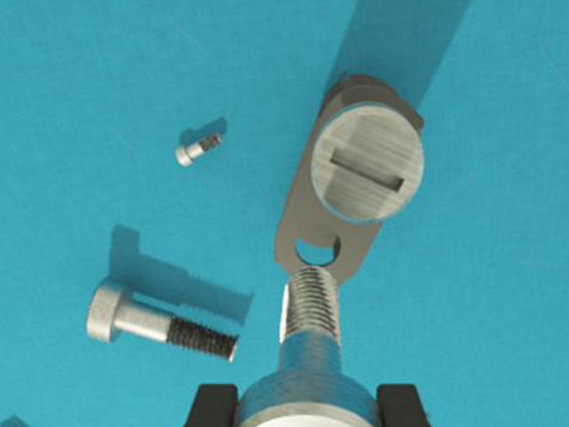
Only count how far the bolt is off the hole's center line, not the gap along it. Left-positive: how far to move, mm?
-1.2 mm
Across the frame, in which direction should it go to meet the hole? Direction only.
right
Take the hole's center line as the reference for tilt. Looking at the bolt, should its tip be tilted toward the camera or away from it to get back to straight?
away
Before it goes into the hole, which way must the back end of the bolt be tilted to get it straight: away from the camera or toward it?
The back end must be tilted 3.5° toward the camera.
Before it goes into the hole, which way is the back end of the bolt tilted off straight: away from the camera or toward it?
The back end is tilted 3.5° away from the camera.
